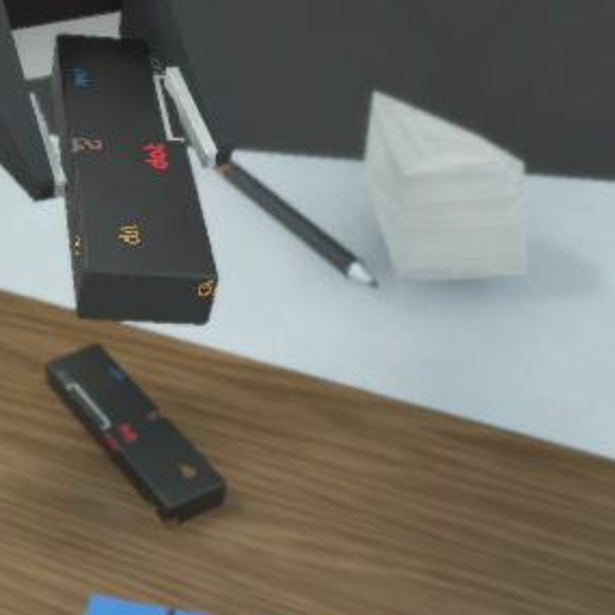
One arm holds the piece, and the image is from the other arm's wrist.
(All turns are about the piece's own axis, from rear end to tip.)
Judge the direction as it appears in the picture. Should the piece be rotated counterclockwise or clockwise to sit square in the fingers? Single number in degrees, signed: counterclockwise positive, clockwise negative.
8
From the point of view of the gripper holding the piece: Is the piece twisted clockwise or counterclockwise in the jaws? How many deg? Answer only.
Counterclockwise, 8 deg
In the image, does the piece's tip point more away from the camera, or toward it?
Toward
